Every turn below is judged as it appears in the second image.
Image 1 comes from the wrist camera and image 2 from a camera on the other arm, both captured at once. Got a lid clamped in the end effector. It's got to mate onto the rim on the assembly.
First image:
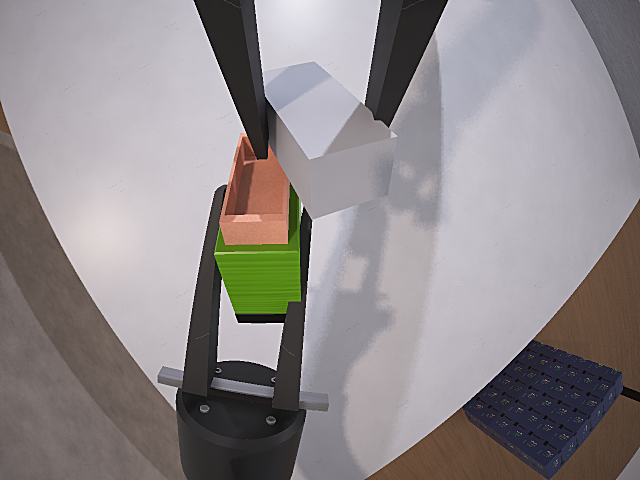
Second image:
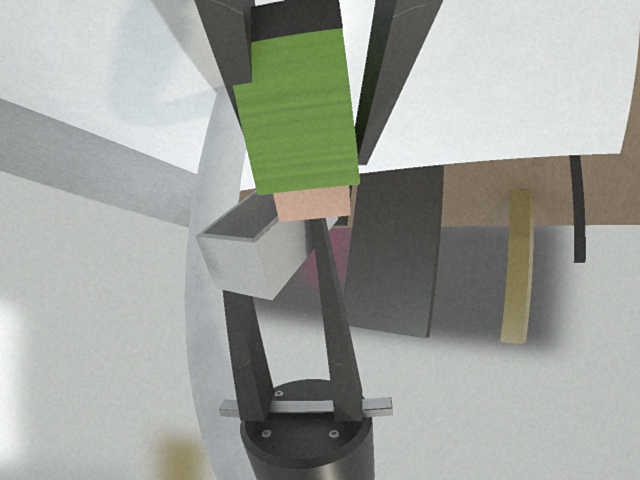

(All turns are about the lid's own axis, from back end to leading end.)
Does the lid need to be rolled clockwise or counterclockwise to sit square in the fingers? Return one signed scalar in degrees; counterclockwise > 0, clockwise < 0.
22

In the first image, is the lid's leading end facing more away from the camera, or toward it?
away
